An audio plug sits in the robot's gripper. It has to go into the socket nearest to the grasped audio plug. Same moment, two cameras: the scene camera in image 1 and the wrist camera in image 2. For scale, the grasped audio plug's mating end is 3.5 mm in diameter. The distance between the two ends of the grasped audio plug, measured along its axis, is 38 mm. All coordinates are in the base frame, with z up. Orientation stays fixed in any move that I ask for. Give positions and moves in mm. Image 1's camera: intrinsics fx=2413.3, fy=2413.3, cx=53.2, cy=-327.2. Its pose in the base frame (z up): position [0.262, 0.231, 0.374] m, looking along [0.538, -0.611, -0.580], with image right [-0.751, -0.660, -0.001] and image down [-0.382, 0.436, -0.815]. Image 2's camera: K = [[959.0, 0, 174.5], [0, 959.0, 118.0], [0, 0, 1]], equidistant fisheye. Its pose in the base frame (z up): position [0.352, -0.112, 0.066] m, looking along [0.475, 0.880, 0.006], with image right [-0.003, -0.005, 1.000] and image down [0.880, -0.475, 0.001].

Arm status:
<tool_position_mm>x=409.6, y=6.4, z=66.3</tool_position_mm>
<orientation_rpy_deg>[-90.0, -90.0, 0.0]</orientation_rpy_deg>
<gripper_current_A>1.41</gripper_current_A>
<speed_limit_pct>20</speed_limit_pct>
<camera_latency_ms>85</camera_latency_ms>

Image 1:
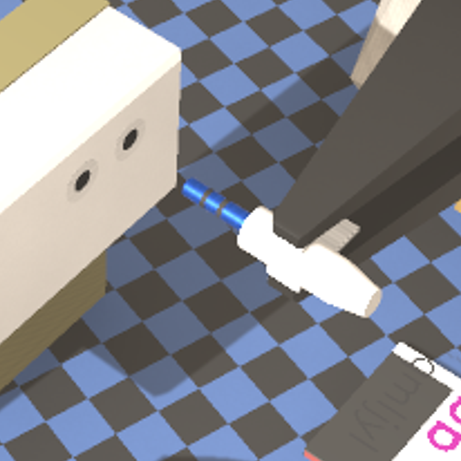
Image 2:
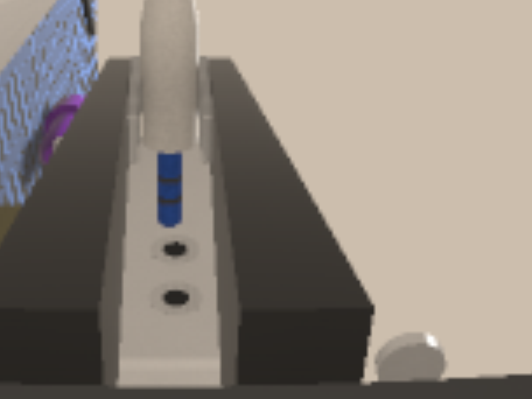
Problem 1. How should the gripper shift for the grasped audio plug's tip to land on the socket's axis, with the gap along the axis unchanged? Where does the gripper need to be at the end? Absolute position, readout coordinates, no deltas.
x=409.6, y=5.4, z=67.3
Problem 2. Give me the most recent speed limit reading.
20%
